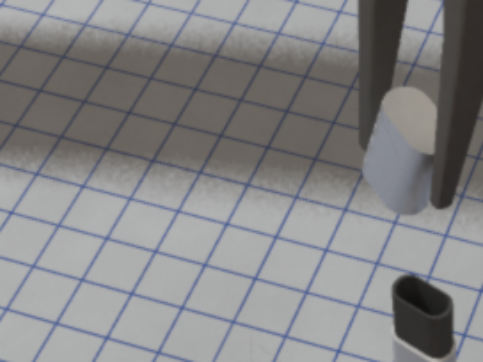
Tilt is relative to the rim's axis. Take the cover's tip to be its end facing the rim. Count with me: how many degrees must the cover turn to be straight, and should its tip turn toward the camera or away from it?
5 degrees, toward the camera.

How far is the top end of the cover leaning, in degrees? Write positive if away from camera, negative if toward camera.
-5°

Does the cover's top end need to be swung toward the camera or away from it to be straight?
The top end needs to be swung away from the camera.

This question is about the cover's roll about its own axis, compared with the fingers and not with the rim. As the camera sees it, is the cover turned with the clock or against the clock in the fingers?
against

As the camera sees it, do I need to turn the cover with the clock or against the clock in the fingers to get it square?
with

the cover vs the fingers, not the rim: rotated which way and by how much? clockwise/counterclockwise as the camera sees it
counterclockwise, 5°

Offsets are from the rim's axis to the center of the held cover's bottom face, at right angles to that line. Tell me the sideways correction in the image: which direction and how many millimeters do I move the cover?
Right, 6.2 mm

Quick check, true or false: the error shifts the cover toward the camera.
False

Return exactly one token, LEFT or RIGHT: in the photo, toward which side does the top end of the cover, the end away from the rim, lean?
RIGHT

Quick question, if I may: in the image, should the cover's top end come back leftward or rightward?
It should come back 14° leftward.

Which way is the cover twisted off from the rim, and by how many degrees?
Clockwise, 17°
